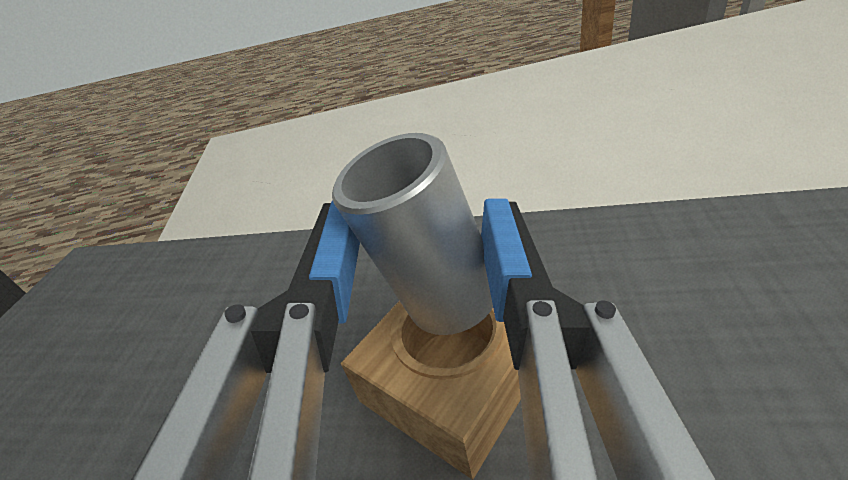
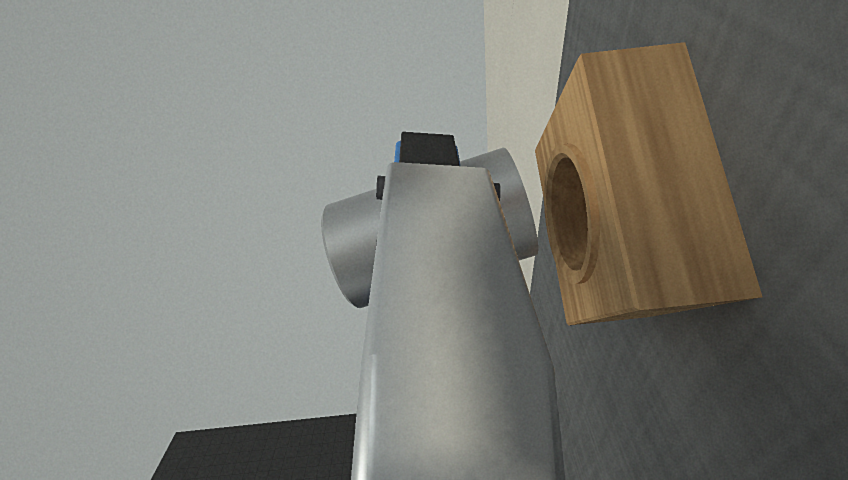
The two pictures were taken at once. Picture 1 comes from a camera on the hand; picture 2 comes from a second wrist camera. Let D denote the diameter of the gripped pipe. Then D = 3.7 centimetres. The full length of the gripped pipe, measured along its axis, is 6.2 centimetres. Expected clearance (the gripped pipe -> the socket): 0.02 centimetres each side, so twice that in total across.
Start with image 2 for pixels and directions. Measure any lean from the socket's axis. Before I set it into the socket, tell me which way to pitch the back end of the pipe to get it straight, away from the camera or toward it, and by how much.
Toward the camera by 4.0°
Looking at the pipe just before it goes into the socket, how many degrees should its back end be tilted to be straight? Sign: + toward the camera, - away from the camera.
+4.0°
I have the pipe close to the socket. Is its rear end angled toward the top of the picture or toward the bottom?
Bottom
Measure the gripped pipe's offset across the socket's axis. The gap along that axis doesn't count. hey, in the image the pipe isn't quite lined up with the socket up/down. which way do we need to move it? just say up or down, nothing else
down
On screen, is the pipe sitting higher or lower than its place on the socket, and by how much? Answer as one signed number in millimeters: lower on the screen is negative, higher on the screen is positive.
+6 mm
